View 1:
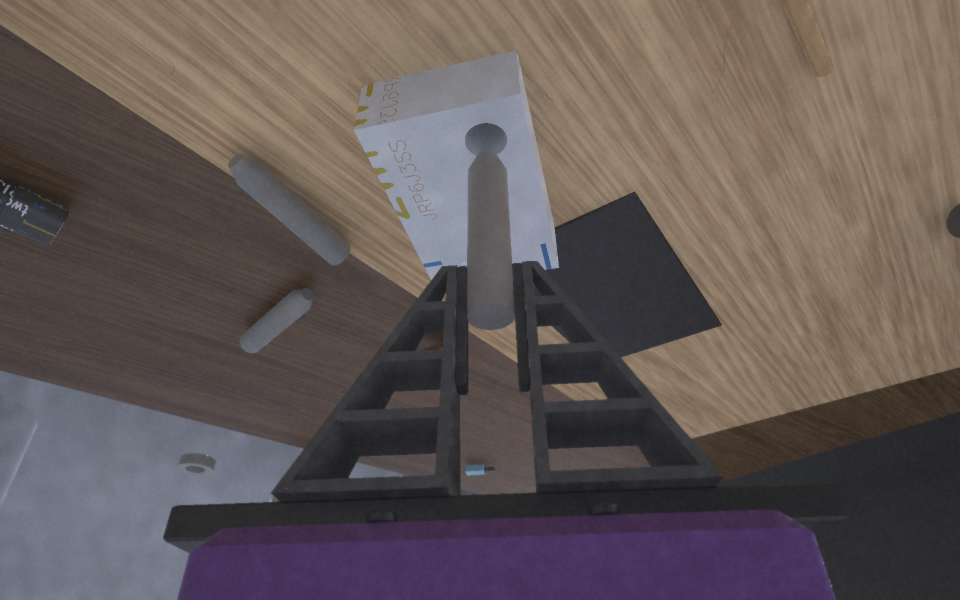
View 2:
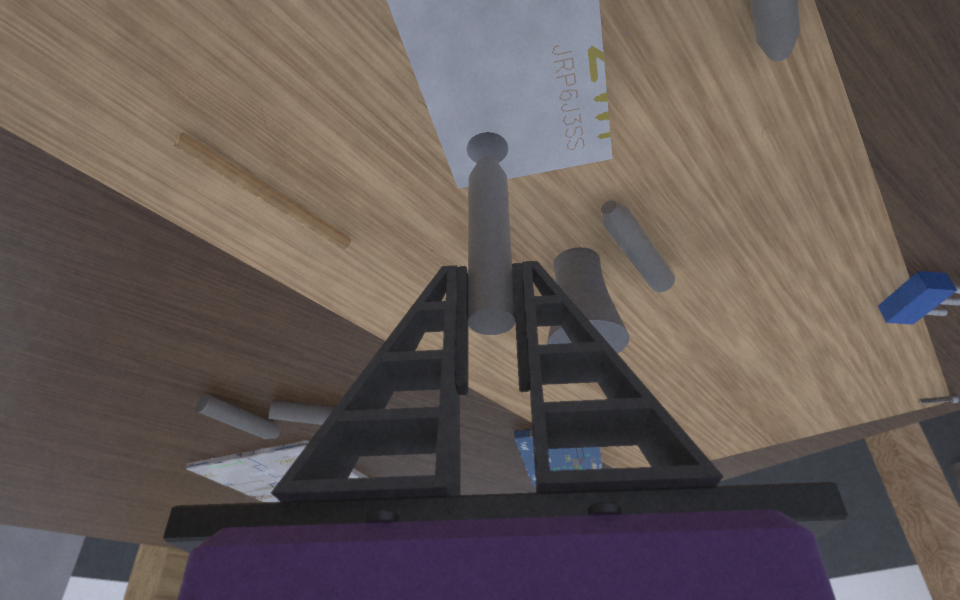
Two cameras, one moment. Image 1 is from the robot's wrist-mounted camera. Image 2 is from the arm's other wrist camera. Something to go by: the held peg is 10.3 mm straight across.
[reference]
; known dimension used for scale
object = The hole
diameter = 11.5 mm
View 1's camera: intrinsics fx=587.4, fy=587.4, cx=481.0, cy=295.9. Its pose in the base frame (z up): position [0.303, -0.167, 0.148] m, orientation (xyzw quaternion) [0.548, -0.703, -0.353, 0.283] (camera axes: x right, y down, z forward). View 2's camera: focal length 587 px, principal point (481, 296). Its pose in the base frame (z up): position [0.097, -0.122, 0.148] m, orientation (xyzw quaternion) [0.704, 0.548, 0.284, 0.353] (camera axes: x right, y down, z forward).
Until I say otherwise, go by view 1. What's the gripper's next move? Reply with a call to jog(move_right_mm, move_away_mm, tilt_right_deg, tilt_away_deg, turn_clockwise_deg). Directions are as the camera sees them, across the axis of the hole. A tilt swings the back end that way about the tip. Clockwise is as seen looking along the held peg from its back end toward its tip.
jog(-0.1, -0.4, 0, 0, 0)
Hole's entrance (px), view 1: (485, 140)
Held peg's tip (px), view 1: (486, 158)
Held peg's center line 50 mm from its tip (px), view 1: (490, 313)
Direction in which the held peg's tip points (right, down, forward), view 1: [-0.01, -0.81, 0.59]
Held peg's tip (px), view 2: (487, 164)
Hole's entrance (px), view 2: (487, 149)
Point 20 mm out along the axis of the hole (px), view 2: (489, 200)
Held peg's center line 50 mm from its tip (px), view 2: (491, 319)
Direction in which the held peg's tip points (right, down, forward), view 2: [-0.01, -0.81, 0.59]
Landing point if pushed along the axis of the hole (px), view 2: (486, 148)
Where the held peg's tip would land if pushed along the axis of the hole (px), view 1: (486, 141)
